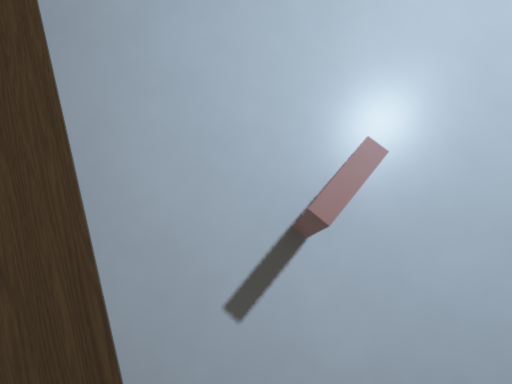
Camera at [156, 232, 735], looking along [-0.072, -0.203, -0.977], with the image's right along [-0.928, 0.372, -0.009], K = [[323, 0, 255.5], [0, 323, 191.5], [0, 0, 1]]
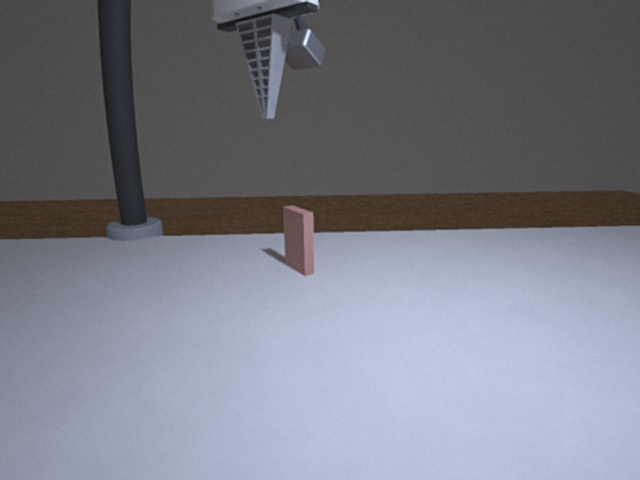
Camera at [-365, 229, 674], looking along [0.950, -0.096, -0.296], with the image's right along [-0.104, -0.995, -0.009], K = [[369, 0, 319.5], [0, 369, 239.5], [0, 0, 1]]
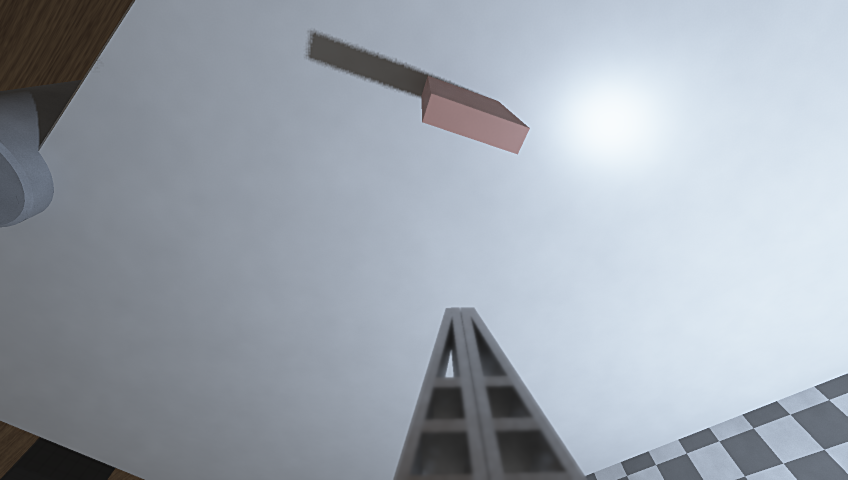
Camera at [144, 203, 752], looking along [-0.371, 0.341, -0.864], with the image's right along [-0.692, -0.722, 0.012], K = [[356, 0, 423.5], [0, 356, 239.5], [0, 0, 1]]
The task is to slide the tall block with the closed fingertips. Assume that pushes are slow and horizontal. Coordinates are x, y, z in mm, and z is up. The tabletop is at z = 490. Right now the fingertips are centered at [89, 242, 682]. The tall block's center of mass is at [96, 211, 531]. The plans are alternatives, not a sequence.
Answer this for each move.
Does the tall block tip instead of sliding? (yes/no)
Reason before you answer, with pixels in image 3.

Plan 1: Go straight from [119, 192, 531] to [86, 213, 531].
Center of mass: [466, 109]
Path: [465, 55] to [474, 124]
The push is 41 mm up, and the edge of the base is 8 mm past the center of mass.
Tipping takes table friction over about 0.2, and most tables have more.
Answer: yes

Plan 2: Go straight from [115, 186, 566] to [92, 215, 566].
Center of mass: [466, 109]
Path: [490, 55] to [472, 135]
The push is 76 mm up, and the edge of the base is 7 mm past the center of mass.
Tipping takes table friction over about 0.1, and most tables have more.
Answer: yes
